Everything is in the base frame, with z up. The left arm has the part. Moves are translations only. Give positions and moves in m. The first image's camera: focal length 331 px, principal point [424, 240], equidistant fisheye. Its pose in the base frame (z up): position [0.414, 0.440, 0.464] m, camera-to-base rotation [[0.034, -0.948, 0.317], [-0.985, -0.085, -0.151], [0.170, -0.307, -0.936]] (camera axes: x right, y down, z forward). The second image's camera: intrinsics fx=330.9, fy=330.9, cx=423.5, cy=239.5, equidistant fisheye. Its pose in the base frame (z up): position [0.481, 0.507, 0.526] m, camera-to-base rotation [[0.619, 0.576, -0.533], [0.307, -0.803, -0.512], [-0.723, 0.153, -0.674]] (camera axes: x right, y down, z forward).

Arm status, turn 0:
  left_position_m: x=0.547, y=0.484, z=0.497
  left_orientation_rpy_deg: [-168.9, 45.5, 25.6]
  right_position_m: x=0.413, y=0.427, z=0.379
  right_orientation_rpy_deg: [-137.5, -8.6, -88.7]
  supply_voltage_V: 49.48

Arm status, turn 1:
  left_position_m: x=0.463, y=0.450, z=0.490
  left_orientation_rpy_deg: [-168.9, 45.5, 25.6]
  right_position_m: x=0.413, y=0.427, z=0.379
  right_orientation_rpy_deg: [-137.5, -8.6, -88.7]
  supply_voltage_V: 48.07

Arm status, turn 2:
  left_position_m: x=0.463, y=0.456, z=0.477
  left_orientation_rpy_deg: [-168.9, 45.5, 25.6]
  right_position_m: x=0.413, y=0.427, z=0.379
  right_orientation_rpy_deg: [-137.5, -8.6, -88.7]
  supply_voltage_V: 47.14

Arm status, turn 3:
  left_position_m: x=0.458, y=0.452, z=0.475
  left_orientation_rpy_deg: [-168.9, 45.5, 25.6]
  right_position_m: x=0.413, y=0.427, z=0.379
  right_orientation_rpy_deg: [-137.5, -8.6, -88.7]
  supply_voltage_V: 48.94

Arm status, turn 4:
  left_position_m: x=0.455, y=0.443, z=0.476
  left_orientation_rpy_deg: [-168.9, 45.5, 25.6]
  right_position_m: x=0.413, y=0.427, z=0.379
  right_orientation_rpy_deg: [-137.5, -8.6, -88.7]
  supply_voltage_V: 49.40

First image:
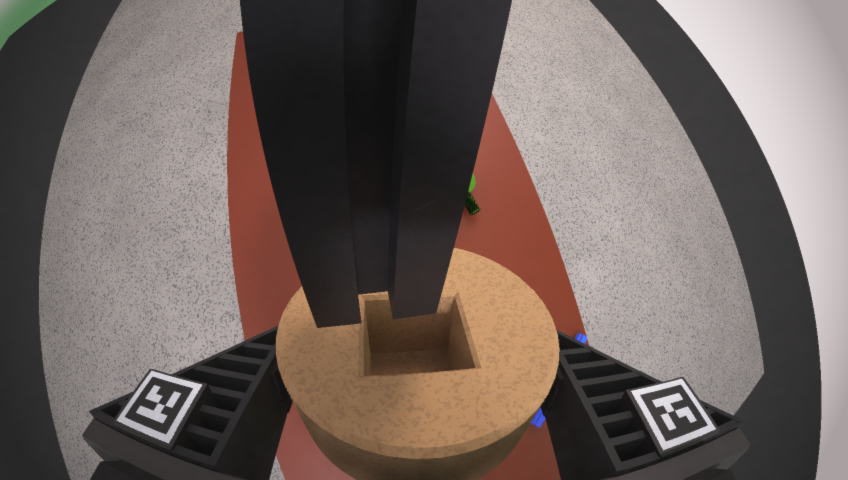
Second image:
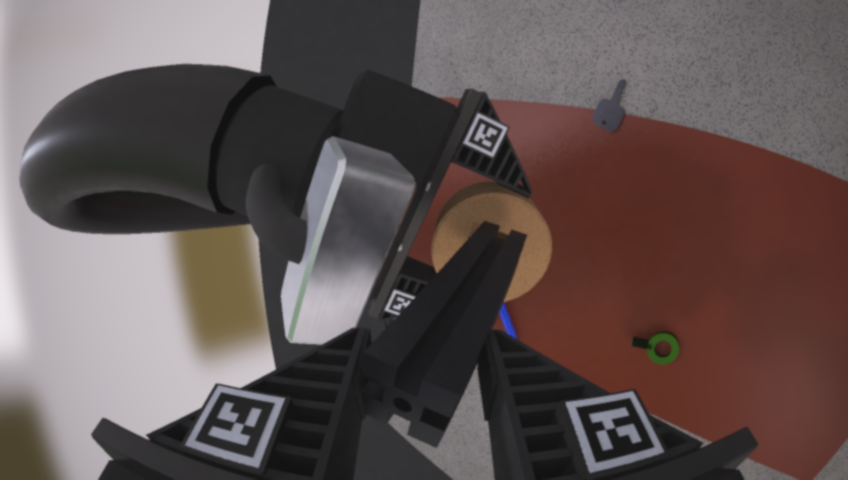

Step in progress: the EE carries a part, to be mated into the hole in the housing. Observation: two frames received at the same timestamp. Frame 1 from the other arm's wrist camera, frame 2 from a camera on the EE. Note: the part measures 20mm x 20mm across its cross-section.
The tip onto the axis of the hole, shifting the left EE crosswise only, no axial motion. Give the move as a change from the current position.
x=-0.001, y=-0.008, z=0.002
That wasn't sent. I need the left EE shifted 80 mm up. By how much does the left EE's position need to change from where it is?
x=0.000, y=0.000, z=0.080
